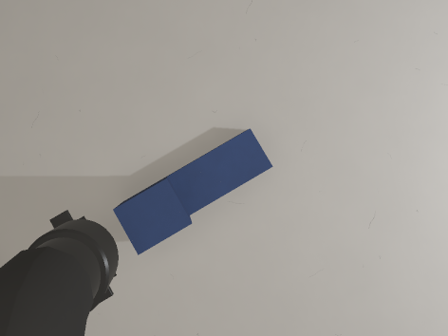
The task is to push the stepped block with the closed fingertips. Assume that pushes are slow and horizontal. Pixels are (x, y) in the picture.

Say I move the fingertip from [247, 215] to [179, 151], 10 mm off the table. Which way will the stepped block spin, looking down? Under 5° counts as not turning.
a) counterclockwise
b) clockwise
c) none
a
